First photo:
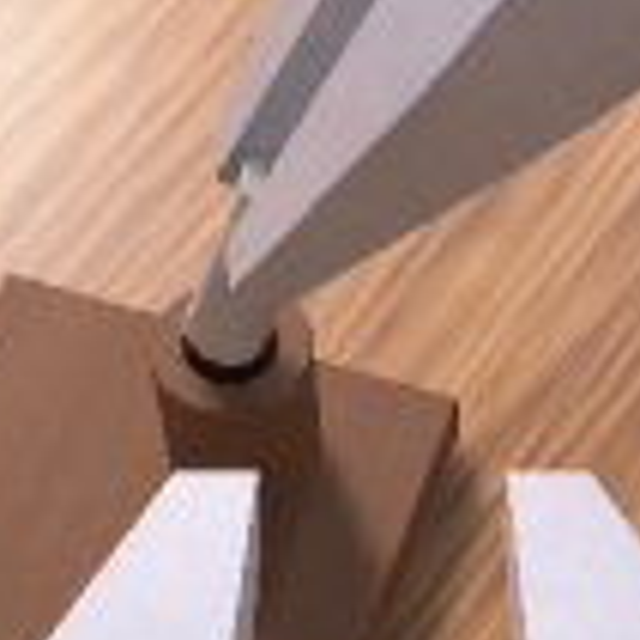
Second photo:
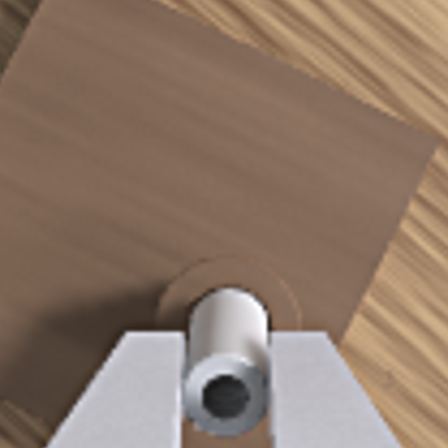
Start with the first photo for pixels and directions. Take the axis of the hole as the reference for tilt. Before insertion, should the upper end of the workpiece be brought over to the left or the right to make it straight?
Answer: left

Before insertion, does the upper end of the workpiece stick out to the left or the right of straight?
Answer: right

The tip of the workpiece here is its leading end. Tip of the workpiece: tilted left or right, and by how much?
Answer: Left by 20°
